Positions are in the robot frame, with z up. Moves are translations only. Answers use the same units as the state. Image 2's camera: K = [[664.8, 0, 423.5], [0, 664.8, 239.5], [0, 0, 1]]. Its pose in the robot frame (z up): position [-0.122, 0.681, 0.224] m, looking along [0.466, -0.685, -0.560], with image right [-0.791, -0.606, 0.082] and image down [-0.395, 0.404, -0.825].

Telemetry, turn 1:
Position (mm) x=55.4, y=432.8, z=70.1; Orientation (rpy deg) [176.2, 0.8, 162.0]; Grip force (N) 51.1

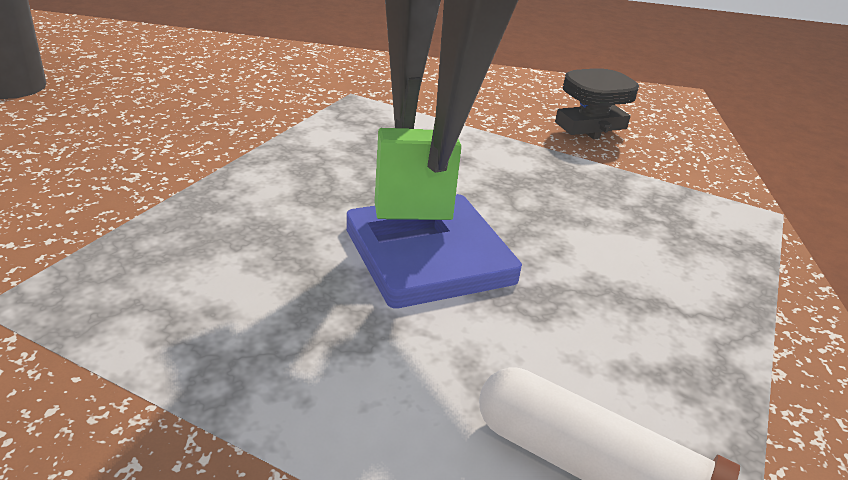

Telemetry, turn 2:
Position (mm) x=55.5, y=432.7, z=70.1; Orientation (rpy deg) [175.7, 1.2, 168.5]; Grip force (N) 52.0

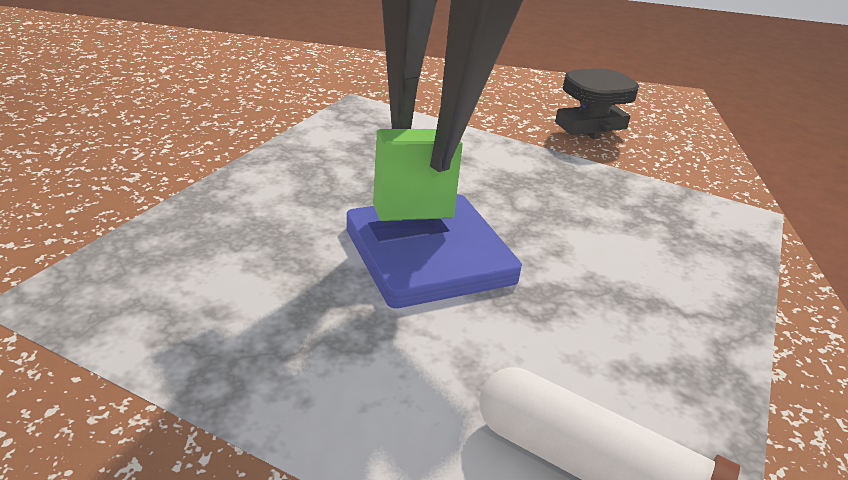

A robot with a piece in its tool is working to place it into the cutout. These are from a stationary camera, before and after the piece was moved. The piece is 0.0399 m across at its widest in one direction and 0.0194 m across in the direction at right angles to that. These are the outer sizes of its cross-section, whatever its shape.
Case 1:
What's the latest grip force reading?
52.0 N
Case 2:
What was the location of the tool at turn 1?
x=55.4, y=432.8, z=70.1
